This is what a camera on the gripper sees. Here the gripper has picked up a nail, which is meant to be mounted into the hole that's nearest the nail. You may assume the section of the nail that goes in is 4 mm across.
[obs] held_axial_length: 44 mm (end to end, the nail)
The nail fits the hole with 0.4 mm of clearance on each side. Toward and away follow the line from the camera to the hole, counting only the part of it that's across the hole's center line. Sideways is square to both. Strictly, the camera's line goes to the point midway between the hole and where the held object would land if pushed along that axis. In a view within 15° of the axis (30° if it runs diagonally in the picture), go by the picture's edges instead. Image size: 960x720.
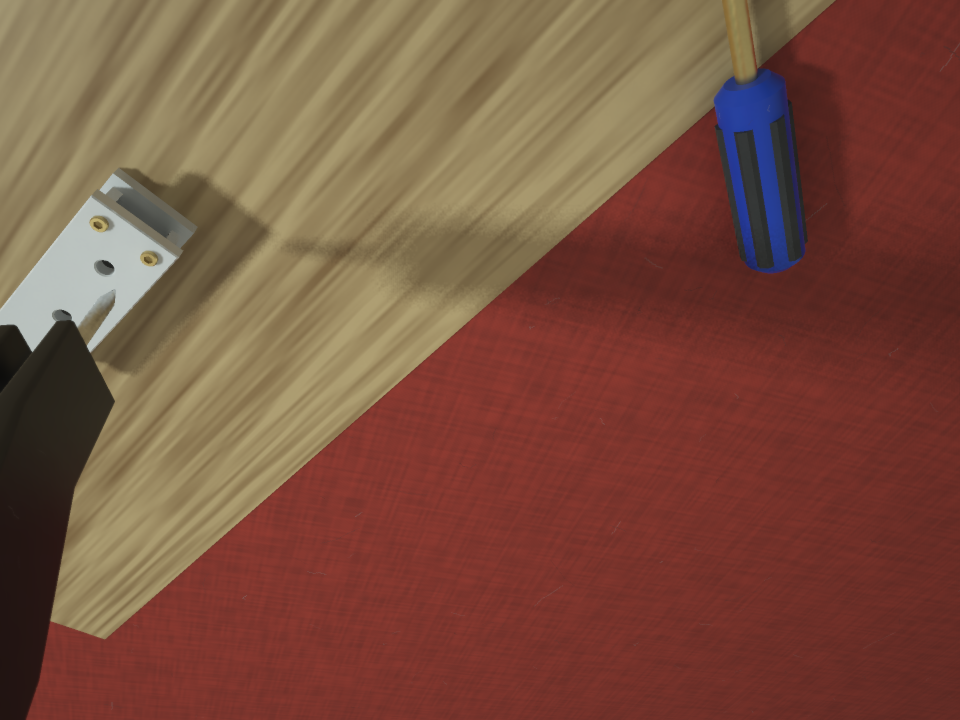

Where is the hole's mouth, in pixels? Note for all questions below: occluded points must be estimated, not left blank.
(104, 268)
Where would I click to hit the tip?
(114, 290)
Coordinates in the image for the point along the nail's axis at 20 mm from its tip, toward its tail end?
(83, 333)
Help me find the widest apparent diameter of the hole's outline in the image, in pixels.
20 px
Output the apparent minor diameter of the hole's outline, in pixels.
14 px
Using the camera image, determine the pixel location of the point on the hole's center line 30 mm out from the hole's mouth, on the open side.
(57, 329)
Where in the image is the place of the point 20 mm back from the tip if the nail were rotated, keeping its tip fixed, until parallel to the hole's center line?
(83, 333)
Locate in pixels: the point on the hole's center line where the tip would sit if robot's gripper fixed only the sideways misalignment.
(87, 291)
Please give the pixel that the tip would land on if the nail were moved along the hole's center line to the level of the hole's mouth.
(131, 267)
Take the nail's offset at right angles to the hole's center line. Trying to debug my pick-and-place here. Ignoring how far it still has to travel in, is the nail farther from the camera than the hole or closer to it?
Closer
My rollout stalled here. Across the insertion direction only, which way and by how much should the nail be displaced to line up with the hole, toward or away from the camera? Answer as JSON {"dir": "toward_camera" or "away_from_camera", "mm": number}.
{"dir": "away_from_camera", "mm": 5}
